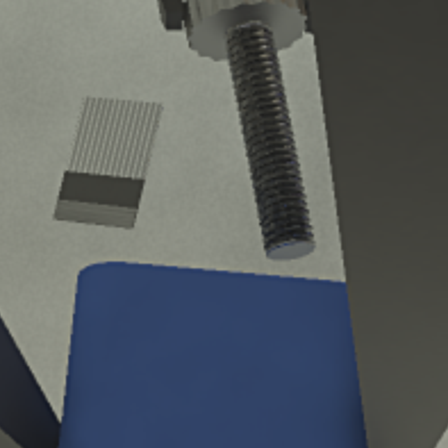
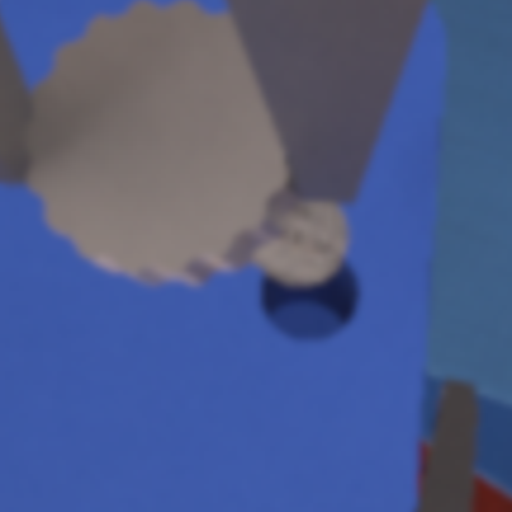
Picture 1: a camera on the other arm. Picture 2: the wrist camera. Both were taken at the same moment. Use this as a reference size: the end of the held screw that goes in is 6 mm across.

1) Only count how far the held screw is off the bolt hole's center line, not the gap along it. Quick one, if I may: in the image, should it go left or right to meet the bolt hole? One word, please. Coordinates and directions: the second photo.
right

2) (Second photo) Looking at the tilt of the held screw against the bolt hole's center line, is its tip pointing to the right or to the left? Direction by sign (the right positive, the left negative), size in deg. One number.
14

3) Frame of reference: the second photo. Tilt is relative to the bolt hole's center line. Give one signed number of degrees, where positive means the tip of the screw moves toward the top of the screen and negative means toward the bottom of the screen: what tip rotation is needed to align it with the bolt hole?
-3

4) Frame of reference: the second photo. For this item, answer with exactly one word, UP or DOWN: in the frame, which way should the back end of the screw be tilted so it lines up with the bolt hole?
UP

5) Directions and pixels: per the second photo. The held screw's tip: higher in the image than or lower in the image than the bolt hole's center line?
Higher

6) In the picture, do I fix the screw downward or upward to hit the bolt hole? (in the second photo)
Fix it downward in the picture.
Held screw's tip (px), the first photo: (291, 252)
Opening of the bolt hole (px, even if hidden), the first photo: (291, 352)
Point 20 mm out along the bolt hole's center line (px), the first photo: (302, 187)
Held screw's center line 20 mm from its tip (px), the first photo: (259, 91)
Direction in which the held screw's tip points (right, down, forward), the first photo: [0.20, 0.96, -0.19]
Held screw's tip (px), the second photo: (302, 238)
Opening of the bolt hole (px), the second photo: (309, 293)
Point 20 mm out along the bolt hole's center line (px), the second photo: (317, 226)
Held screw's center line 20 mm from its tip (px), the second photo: (217, 177)
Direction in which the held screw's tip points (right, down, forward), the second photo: [0.18, 0.22, 0.96]
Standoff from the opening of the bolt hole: 12.3 mm
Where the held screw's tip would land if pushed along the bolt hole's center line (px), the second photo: (298, 278)
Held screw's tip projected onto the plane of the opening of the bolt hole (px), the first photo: (284, 354)

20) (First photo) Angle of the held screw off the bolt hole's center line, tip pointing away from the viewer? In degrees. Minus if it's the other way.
4
